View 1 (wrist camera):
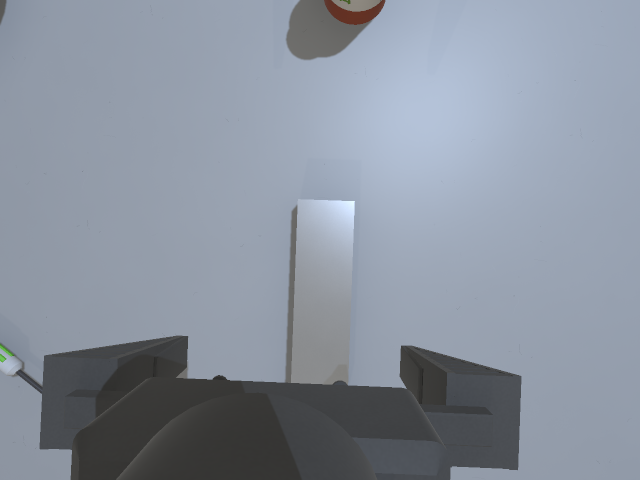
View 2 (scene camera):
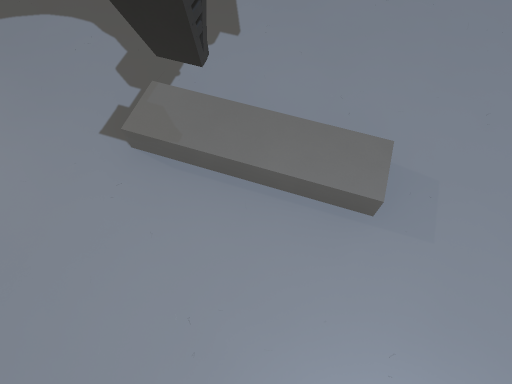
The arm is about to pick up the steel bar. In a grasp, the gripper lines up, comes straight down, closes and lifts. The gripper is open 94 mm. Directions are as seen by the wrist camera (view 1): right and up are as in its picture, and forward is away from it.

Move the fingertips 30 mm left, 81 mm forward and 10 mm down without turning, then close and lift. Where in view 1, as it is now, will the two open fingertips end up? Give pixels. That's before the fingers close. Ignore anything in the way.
[186, 329] and [327, 335]

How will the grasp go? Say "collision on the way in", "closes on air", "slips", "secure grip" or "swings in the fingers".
collision on the way in

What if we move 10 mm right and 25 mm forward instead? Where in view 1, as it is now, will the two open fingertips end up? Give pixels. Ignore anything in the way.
[224, 337] and [409, 345]

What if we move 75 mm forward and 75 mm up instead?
[229, 199] and [374, 205]

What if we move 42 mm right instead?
[283, 351] and [495, 360]

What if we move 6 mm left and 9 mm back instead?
[165, 358] and [389, 367]

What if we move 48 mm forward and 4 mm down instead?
[218, 333] and [381, 340]

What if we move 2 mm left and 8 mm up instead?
[184, 333] and [396, 342]

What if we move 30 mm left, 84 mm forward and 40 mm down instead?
[188, 372] and [328, 378]

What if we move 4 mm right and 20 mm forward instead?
[211, 339] and [400, 347]
